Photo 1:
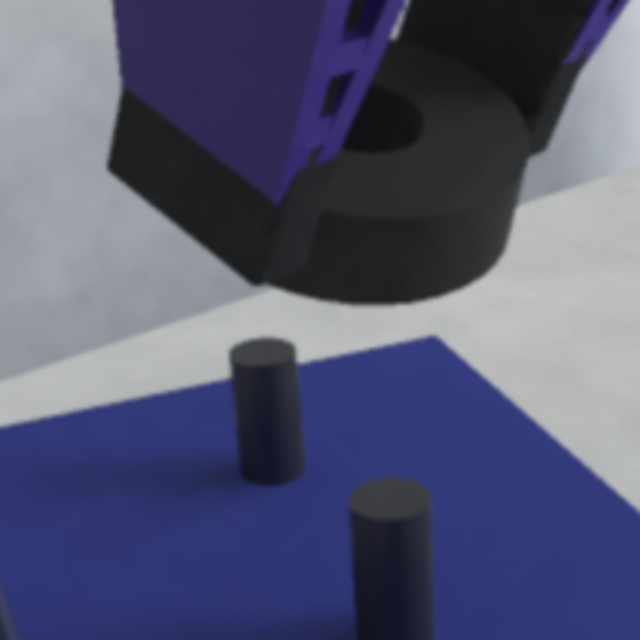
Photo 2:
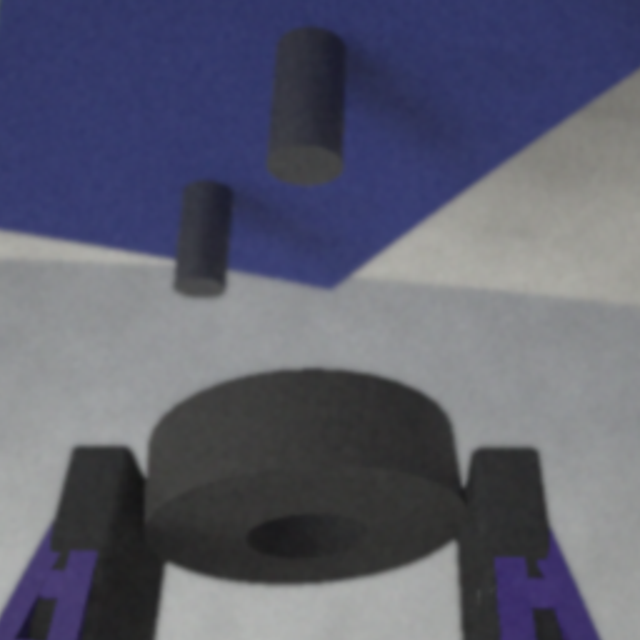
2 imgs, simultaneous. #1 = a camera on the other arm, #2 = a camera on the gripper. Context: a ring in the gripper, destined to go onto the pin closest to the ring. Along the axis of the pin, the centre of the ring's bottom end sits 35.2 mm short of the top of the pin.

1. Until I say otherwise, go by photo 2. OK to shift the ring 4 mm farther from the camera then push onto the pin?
Not yet. That move goes the wrong way. Tilt the ring's rear end 4° left and 17° farther from the camera, pivoting on its leading end. Move the ring 4 mm closer to the camera. Then guide it straight on.
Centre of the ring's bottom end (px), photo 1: (347, 203)
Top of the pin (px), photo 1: (389, 498)
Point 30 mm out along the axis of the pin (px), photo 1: (379, 256)
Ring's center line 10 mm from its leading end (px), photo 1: (358, 120)
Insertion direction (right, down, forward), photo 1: [0.01, 0.87, 0.49]
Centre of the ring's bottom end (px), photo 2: (301, 451)
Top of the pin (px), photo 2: (304, 166)
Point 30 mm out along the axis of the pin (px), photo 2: (296, 399)
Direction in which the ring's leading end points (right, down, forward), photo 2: [-0.10, -0.85, 0.52]
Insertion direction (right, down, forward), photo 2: [0.00, -0.97, 0.25]
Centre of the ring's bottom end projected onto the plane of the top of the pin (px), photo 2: (309, 181)
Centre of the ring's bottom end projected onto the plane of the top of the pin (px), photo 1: (362, 490)
